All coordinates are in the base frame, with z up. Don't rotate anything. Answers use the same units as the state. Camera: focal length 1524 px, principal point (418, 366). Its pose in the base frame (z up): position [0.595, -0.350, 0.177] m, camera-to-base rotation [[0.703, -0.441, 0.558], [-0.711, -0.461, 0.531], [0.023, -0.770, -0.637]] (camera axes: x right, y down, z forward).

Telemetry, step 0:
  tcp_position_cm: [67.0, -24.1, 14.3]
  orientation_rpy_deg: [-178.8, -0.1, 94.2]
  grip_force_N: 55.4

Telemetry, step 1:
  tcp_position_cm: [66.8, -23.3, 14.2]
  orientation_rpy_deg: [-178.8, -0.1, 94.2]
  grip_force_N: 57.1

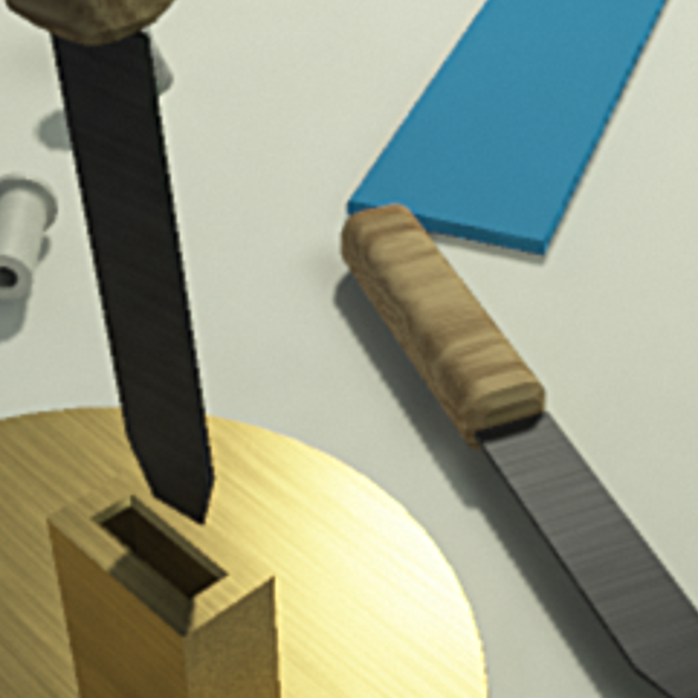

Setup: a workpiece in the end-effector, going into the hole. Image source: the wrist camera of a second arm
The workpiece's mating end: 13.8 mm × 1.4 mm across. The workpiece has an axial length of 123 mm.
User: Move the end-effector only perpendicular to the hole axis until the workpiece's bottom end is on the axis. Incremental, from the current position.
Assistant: [-0.4, -0.1, 0.0]

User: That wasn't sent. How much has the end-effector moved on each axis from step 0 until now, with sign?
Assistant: [-0.2, 0.8, -0.1]
